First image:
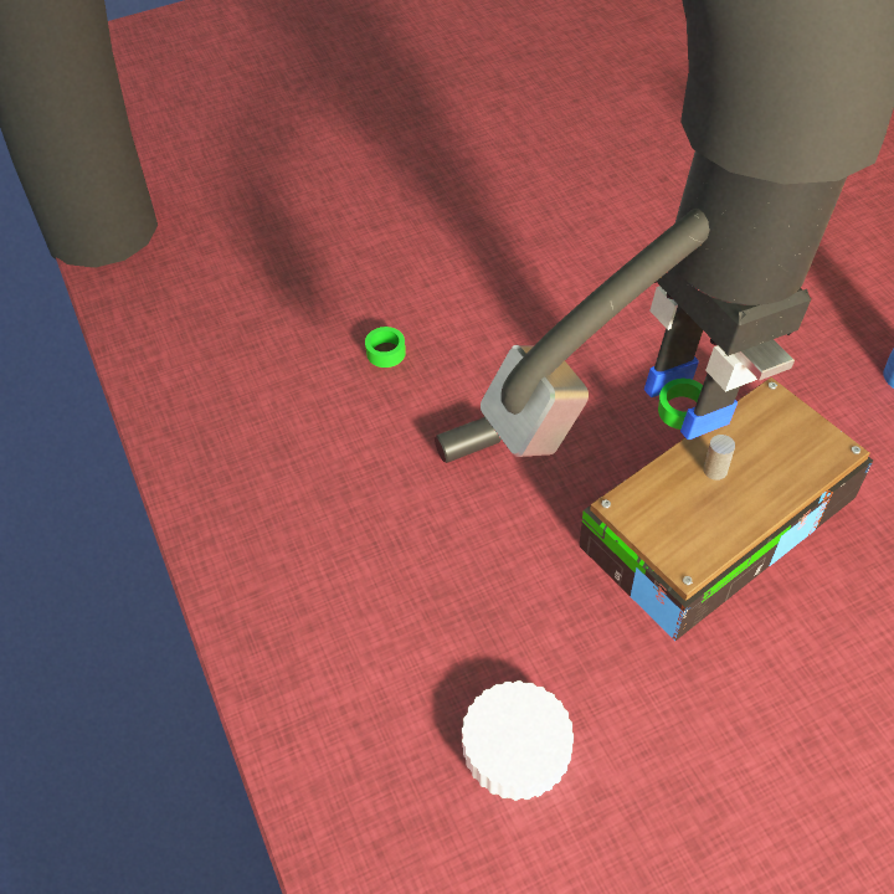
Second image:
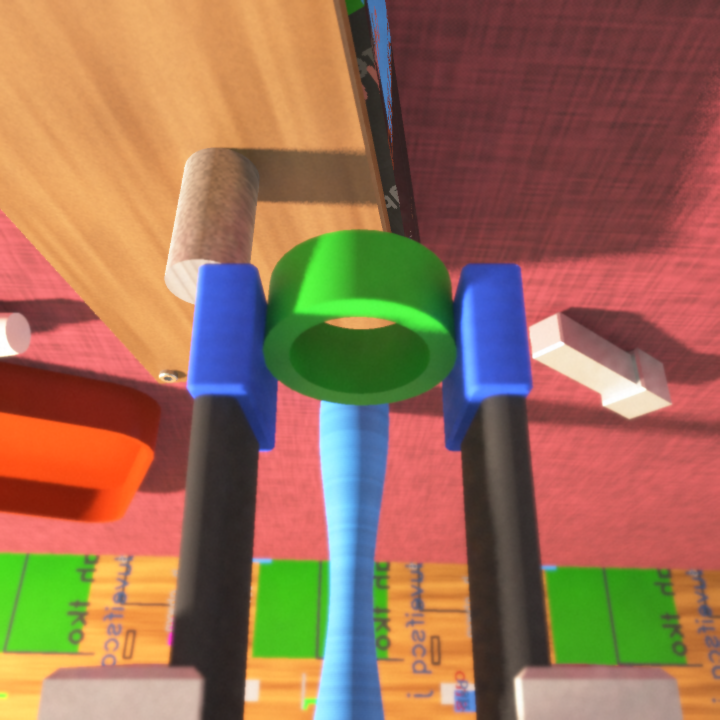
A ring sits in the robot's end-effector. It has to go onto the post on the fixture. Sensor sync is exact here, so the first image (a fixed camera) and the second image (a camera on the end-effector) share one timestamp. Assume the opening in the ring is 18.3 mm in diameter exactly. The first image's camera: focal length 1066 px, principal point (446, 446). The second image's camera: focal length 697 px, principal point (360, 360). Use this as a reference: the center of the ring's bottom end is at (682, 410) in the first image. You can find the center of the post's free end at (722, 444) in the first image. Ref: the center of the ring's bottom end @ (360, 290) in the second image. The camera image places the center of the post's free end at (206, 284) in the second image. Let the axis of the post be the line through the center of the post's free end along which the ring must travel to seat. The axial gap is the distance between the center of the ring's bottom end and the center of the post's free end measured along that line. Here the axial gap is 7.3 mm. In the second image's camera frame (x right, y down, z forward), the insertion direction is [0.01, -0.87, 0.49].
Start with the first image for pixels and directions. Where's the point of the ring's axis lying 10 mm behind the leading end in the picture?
(684, 398)
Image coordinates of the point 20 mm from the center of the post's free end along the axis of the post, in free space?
(729, 420)
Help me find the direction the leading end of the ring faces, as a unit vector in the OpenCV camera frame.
[0.09, 0.58, 0.81]
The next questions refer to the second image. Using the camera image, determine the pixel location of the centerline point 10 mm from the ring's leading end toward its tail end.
(359, 351)
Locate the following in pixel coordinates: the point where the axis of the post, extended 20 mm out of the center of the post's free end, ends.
(189, 400)
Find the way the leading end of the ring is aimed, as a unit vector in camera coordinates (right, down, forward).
[0.01, -0.84, 0.54]
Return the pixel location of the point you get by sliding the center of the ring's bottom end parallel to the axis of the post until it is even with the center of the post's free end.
(361, 249)
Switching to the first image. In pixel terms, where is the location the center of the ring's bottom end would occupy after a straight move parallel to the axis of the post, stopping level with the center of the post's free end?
(680, 419)
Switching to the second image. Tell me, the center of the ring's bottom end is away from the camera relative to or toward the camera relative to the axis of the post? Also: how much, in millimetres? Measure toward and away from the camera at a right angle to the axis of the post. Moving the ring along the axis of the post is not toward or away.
Toward, 12.5 mm
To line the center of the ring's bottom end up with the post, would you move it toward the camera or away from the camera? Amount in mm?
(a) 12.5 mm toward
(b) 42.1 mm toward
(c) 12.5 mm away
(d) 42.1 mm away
c
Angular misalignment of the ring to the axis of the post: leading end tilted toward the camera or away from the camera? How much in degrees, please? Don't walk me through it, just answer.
Away, 3°
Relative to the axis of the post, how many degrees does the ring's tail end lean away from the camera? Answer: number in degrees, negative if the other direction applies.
-3
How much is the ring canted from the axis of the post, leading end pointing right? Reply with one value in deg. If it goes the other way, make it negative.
0
